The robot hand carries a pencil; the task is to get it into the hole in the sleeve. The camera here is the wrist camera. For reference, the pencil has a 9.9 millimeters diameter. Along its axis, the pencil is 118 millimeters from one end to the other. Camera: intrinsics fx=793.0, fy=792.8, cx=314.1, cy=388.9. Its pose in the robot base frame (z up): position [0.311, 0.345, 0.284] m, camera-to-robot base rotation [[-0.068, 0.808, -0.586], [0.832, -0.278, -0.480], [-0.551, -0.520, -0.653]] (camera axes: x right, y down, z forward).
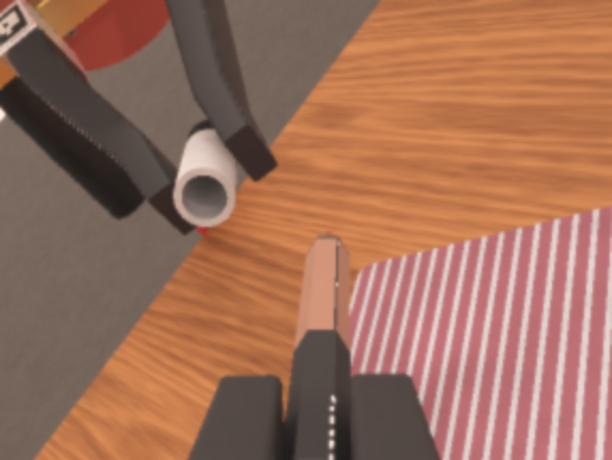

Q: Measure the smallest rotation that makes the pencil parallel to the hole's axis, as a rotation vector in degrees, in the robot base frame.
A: [-2, 5, 3]

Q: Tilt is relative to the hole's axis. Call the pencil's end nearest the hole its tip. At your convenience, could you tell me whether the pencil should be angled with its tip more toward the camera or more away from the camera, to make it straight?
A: Toward

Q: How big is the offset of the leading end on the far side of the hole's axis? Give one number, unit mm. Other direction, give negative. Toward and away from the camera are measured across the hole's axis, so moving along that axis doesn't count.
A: 0.2

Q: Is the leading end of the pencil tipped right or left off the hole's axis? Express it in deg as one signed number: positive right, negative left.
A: 6

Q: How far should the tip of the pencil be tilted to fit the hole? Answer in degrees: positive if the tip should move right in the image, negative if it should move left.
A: -6°

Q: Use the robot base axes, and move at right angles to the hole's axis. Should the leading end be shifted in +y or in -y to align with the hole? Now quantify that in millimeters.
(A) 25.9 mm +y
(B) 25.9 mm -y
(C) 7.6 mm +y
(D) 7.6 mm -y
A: B

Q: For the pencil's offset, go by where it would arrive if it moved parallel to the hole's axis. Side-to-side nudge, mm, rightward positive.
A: -32.0 mm

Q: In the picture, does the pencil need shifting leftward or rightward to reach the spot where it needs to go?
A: It needs shifting leftward.

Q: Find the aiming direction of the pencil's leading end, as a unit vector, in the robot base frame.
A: [-0.91, -0.25, -0.33]

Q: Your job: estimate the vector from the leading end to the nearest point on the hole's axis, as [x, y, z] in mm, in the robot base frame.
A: [4.0, -25.9, 18.4]
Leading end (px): (329, 231)
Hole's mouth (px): (204, 197)
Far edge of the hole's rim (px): (206, 219)
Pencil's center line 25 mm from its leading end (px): (327, 267)
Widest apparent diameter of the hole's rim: 47 px
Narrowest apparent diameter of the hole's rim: 43 px
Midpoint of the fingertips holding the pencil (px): (317, 438)
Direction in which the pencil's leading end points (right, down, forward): [0.04, -0.49, 0.87]
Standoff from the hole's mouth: 26.1 mm
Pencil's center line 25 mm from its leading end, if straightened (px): (338, 273)
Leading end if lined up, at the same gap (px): (198, 233)
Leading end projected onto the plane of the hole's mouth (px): (321, 196)
